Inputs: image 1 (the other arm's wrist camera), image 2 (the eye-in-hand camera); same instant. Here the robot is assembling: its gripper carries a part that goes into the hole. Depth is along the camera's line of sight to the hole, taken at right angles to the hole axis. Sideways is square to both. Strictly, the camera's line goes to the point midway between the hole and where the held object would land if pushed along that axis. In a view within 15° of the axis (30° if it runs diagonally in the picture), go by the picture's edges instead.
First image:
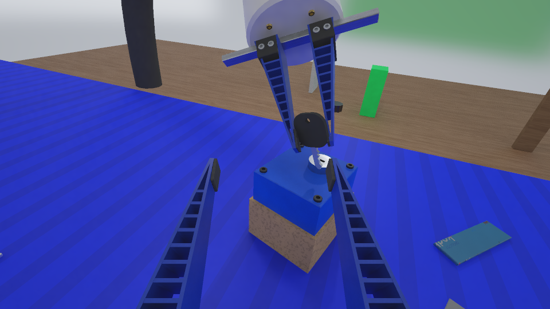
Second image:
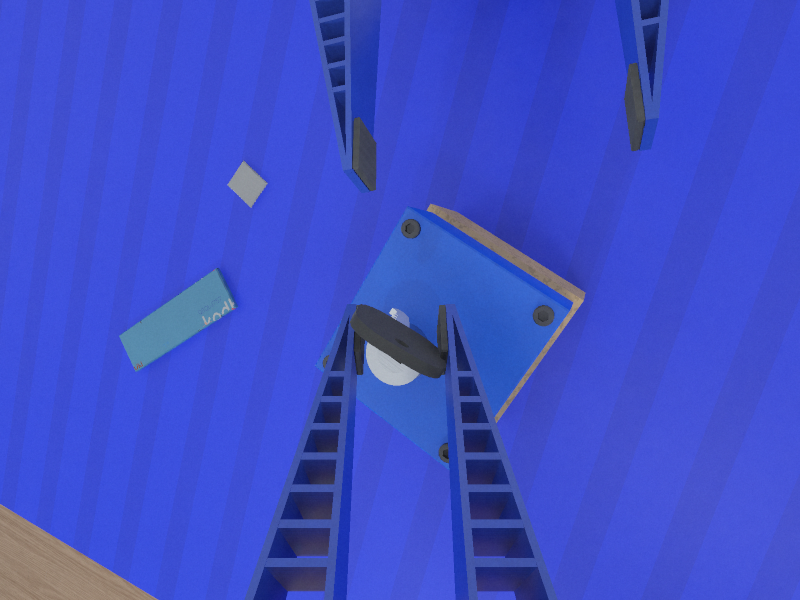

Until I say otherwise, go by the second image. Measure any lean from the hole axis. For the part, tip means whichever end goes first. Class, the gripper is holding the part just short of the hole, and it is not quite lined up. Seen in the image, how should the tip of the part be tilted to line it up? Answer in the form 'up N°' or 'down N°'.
down 13°

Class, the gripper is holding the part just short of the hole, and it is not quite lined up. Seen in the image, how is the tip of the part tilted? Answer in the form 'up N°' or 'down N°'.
up 13°

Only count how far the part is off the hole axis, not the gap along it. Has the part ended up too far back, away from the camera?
No

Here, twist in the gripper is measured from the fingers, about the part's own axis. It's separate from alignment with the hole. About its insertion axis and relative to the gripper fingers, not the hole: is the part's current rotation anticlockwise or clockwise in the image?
clockwise

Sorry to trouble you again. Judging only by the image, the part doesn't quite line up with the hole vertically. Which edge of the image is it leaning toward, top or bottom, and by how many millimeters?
Top, 11.8 mm

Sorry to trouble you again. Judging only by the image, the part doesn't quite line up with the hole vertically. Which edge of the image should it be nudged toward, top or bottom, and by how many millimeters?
Bottom, 11.8 mm

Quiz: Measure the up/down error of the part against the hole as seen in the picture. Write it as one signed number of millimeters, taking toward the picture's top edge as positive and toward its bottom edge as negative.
+11.8 mm

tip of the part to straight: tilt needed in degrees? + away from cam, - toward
-16°

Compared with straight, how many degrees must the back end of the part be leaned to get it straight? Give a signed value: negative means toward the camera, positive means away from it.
+16°

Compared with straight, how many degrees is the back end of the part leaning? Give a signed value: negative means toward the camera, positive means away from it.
-16°
